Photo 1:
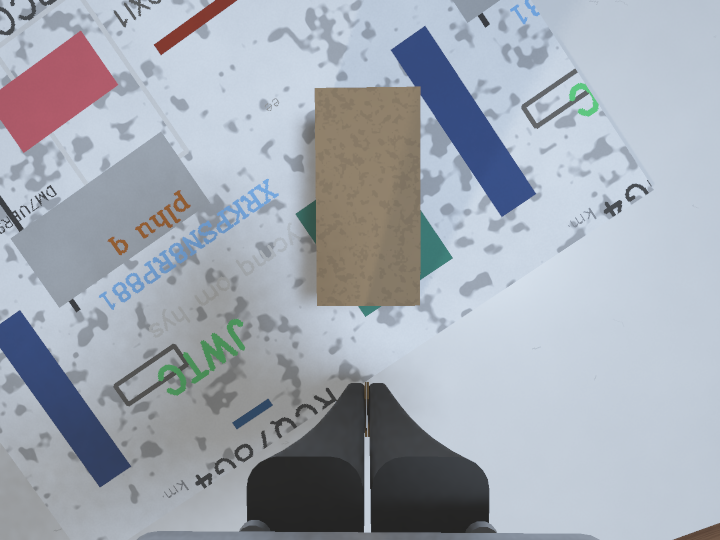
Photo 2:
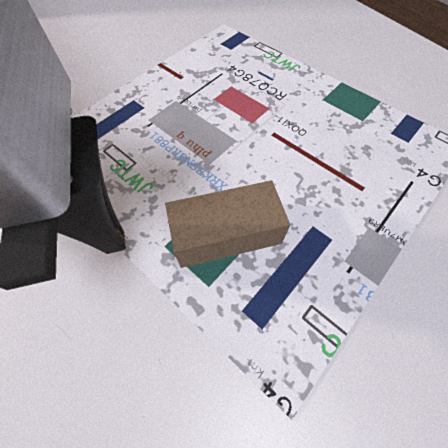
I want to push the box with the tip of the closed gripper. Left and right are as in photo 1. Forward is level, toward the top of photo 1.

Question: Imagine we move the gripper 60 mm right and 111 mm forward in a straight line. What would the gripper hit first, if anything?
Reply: The box
